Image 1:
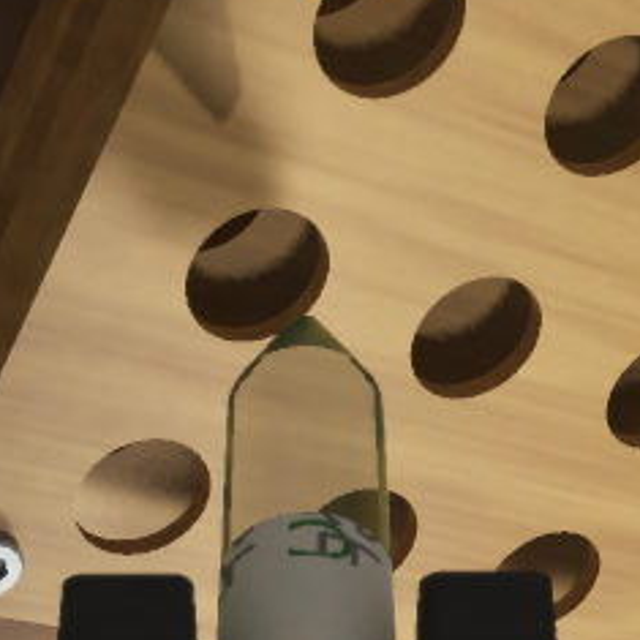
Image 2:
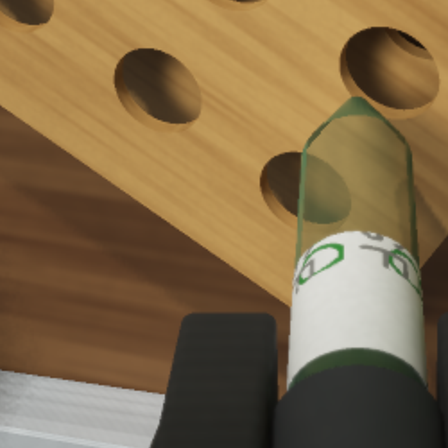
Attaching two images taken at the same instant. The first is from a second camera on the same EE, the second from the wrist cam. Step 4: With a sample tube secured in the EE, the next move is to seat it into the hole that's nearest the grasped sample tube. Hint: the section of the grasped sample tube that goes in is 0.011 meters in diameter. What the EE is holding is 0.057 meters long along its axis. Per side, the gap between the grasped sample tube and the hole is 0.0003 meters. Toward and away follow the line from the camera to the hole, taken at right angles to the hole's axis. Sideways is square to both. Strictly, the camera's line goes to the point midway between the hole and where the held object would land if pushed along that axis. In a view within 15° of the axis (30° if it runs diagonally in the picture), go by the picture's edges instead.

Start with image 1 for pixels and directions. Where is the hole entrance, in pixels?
[258, 276]
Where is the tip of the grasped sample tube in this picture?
[304, 330]
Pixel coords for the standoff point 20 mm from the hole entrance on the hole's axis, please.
[353, 425]
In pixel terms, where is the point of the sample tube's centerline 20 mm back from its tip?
[305, 502]
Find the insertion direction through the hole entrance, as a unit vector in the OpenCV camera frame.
[-0.33, -0.65, 0.69]
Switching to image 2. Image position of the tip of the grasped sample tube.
[356, 107]
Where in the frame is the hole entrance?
[388, 73]
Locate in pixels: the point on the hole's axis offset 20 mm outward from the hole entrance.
[322, 174]
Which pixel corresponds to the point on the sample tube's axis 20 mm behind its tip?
[356, 226]
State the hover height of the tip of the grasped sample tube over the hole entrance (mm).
8
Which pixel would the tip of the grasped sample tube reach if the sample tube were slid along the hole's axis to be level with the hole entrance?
[381, 70]
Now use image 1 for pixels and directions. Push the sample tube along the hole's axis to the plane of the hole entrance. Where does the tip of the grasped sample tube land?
[269, 276]
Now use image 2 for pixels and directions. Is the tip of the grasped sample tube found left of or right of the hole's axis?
Left
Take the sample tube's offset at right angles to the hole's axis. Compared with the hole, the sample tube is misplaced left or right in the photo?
Left
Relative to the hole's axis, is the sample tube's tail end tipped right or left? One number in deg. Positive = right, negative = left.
+18
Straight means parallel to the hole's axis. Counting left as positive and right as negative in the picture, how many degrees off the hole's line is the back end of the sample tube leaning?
-18°
